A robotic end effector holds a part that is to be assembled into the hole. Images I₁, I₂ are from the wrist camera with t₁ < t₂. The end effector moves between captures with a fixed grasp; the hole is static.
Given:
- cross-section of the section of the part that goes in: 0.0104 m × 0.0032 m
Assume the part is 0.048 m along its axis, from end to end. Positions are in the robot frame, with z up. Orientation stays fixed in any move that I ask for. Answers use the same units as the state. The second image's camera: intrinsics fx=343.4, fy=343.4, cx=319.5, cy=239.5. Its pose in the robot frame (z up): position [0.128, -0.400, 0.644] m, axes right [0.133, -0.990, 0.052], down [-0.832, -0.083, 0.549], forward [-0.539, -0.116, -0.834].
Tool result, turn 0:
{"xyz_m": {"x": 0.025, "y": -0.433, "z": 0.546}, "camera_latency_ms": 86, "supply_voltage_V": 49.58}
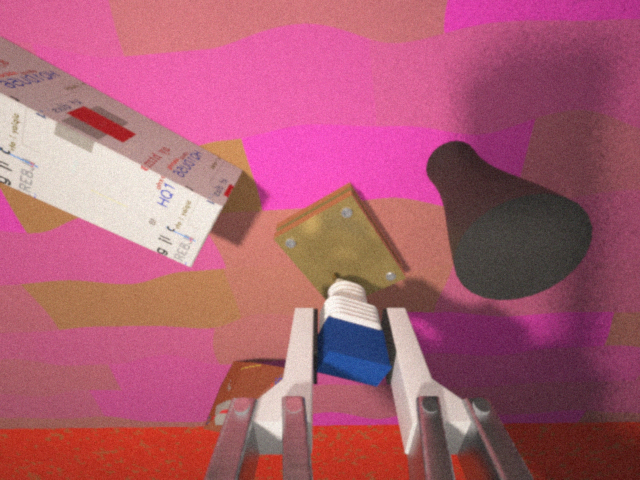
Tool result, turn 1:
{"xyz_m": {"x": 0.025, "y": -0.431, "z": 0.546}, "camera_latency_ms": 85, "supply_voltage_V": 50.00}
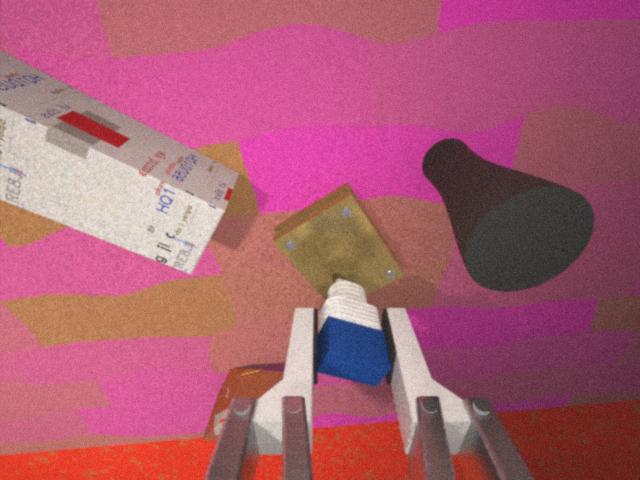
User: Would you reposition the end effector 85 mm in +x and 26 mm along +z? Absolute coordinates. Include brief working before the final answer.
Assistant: Now at {"x": 0.025, "y": -0.431, "z": 0.546}
Move by {"x": 0.085, "y": 0.000, "z": 0.026}
x: 0.025 + 0.085 = 0.110
y: -0.431 + 0.000 = -0.431
z: 0.546 + 0.026 = 0.572
=> {"x": 0.110, "y": -0.431, "z": 0.572}
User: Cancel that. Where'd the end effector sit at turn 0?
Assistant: {"x": 0.025, "y": -0.433, "z": 0.546}
